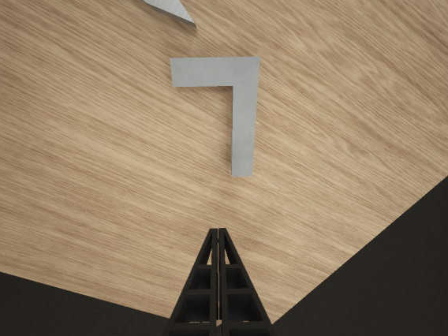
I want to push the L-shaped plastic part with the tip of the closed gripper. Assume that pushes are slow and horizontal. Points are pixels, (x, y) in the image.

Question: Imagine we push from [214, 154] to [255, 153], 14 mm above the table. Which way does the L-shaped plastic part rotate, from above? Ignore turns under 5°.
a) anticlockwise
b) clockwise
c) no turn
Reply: a
